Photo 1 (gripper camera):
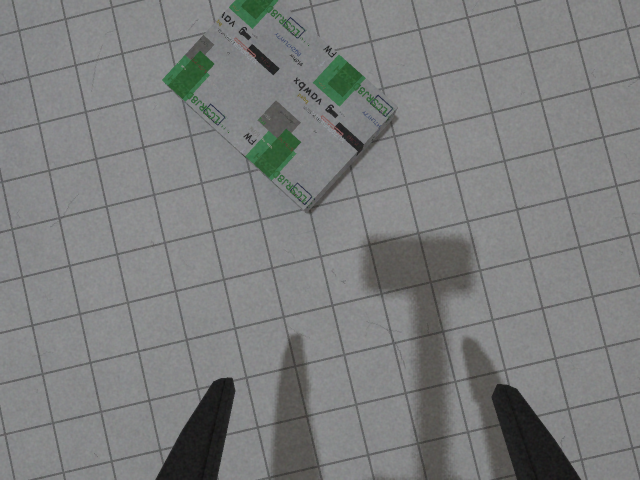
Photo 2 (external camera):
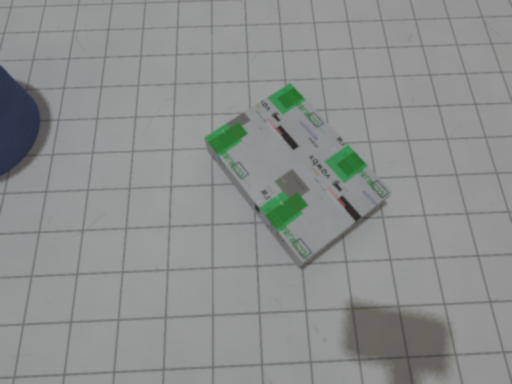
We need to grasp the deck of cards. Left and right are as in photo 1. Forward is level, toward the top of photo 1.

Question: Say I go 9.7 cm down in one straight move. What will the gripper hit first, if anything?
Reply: The table
